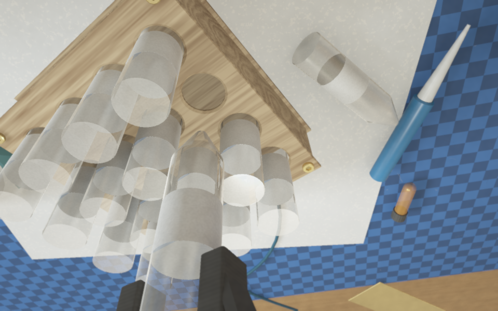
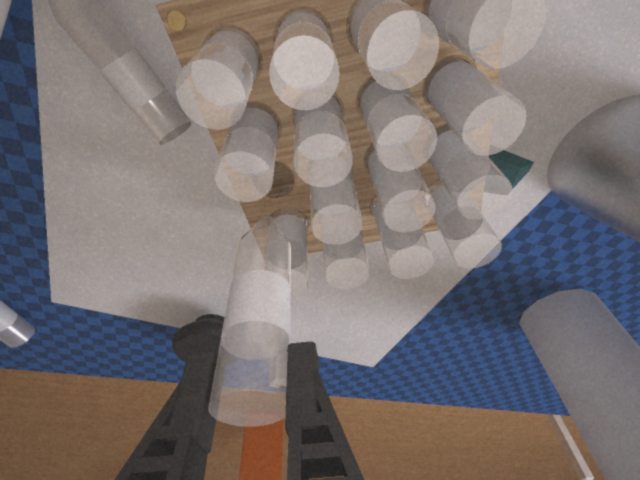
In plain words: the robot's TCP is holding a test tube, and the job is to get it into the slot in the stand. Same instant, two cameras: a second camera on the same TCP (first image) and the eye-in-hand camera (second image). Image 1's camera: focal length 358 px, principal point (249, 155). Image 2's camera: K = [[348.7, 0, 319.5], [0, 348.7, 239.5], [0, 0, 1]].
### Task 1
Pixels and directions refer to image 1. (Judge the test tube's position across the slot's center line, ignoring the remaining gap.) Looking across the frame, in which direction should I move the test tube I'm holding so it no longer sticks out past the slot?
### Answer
To the left.
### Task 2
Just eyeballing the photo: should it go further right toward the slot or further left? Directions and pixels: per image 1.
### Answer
It should go further left.
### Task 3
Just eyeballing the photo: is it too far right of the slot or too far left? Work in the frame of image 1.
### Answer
It's too far right.
